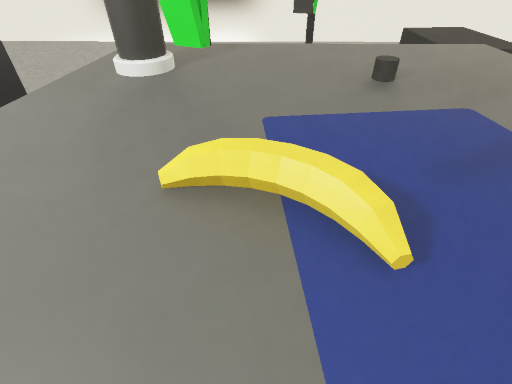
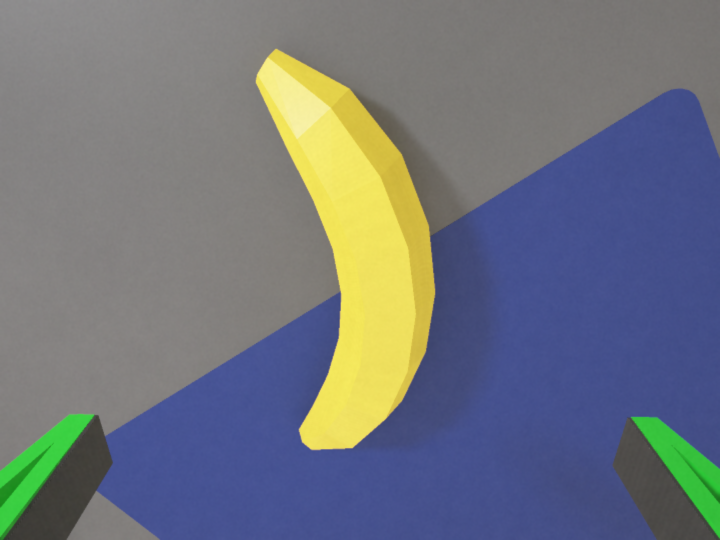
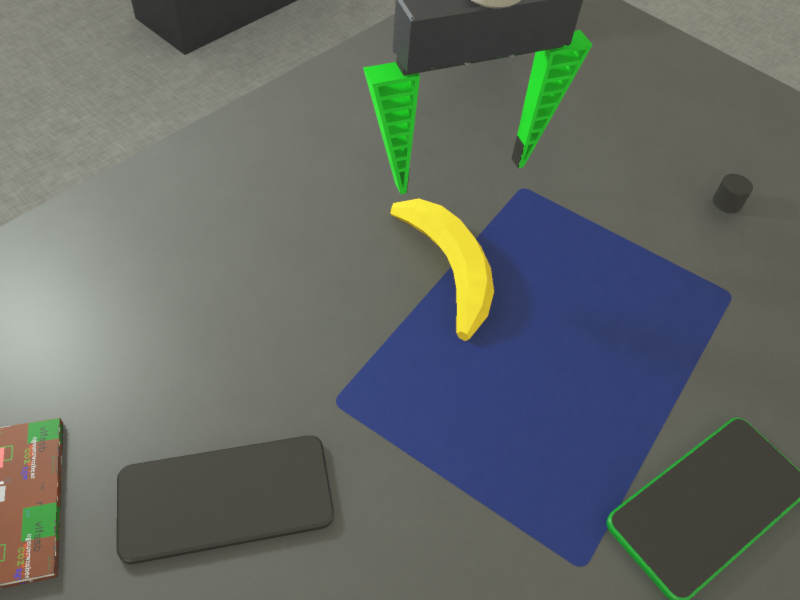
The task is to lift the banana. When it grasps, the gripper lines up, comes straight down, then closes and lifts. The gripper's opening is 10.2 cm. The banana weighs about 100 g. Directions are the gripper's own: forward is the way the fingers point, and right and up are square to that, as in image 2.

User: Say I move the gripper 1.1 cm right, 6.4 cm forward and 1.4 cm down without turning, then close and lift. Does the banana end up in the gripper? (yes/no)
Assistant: no

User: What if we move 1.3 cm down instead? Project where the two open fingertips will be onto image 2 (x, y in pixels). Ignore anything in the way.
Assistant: (120, 485) and (604, 487)

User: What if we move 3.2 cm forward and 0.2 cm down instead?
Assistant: (168, 351) and (556, 353)

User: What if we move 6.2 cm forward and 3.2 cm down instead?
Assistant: (215, 374) and (509, 375)

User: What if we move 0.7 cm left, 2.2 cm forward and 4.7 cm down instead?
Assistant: (159, 505) and (517, 507)

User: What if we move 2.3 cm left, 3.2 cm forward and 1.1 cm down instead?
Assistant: (92, 381) and (466, 382)

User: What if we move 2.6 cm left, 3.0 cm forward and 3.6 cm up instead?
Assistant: (20, 219) and (474, 220)

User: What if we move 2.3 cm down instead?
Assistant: (130, 518) and (594, 521)
